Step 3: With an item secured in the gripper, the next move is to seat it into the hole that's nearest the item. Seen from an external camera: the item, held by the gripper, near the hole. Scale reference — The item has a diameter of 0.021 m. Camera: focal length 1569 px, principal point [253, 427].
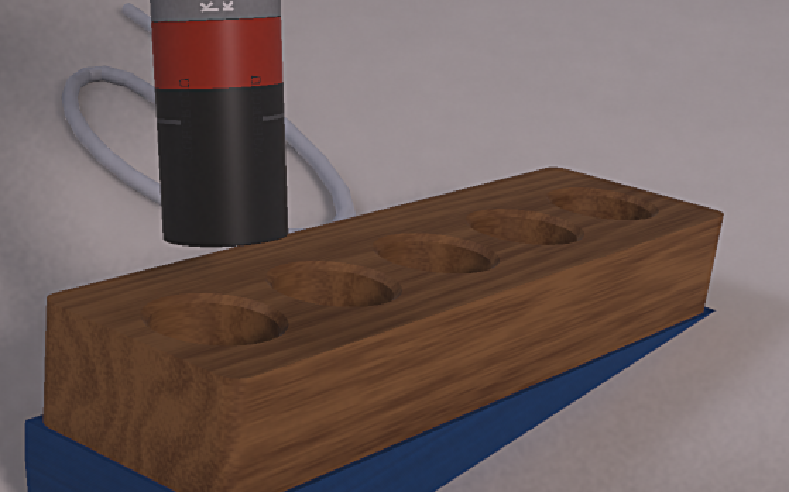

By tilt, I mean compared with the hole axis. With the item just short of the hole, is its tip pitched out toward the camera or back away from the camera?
Out toward the camera
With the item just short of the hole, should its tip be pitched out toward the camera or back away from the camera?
Back away from the camera
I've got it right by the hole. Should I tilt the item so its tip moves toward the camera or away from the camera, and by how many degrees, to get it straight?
Tip away from the camera, 9°
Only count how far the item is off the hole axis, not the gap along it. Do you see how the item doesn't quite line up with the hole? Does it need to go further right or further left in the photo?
It needs to go further left.
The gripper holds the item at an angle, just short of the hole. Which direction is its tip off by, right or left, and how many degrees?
Right, 7 degrees
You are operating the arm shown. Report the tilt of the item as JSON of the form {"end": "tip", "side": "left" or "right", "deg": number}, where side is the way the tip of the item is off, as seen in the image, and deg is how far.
{"end": "tip", "side": "right", "deg": 7}
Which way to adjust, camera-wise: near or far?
Far.
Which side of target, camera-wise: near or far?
Near.
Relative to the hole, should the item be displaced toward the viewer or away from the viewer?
Away from the viewer
